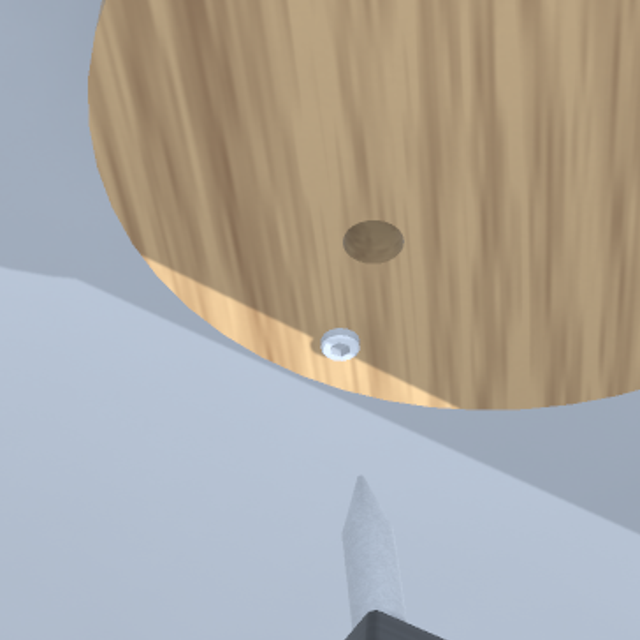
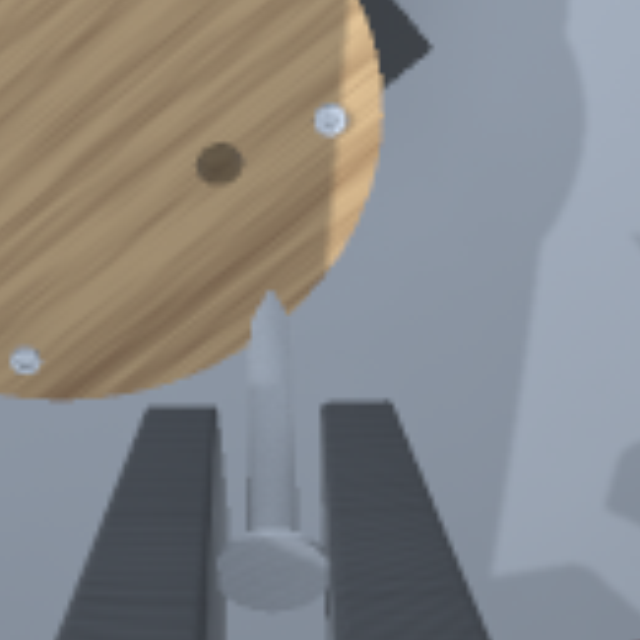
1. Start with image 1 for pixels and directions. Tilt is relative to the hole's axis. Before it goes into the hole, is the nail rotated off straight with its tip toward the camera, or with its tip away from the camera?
It's rotated with its tip away from the camera.

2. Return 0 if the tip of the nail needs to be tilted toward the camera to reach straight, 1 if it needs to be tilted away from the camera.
0

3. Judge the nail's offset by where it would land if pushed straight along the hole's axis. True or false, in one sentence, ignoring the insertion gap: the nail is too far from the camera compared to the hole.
True, it is too far from the camera.

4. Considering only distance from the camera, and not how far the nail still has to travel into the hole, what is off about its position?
It is too far from the camera

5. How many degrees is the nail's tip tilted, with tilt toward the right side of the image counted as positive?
-5°

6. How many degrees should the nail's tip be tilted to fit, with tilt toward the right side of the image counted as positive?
5°

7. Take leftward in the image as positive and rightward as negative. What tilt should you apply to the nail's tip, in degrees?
-5°

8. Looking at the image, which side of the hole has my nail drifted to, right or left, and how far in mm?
Left, 1.5 mm
